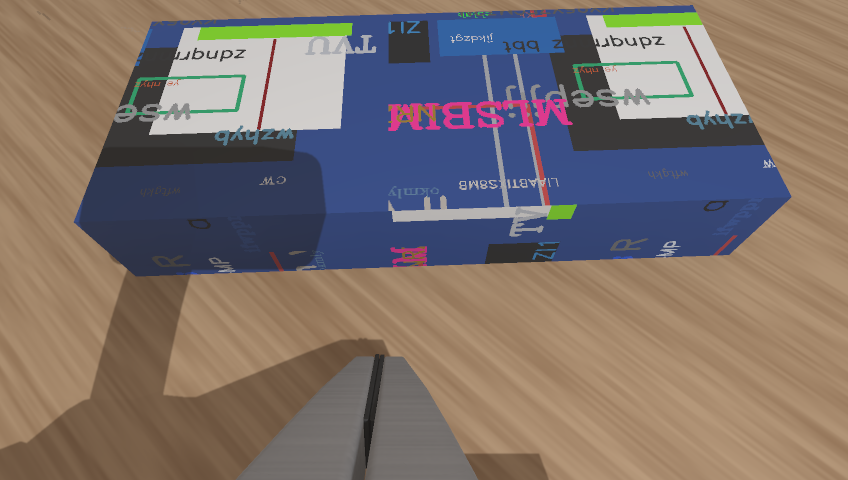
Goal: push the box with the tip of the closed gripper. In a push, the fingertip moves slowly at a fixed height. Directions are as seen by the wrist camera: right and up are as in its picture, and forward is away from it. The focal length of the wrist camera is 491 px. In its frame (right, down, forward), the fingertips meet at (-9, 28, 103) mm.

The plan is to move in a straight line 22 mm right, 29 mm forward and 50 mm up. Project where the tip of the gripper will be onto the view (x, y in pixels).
(471, 160)

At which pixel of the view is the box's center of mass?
(429, 133)

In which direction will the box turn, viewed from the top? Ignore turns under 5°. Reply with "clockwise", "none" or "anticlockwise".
anticlockwise
